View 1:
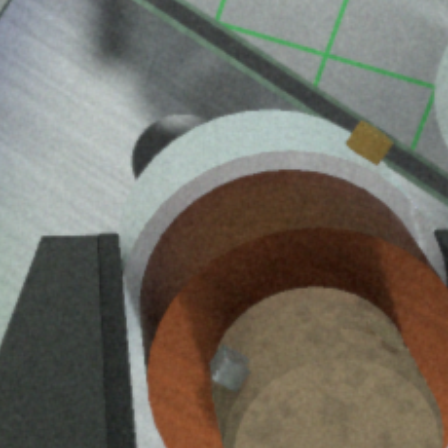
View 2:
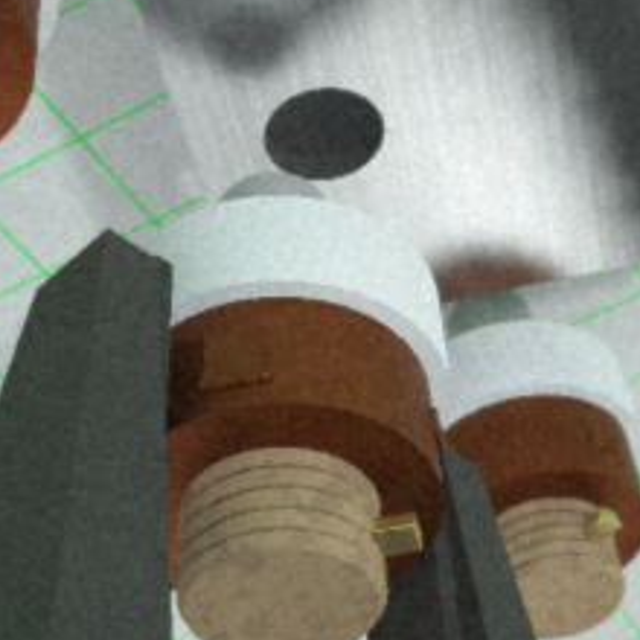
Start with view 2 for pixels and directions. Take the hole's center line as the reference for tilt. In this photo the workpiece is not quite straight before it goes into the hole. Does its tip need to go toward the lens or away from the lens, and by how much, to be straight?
Toward the lens, 2°

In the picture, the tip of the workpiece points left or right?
right

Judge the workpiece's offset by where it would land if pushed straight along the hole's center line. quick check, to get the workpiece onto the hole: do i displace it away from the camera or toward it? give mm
away from the camera, 3.2 mm

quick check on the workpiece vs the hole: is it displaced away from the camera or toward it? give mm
toward the camera, 3.2 mm

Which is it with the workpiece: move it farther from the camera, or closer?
Move it farther from the camera, 3.2 mm.

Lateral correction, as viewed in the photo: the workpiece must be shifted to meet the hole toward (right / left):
Right

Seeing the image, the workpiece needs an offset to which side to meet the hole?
The right

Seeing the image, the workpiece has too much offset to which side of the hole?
The left
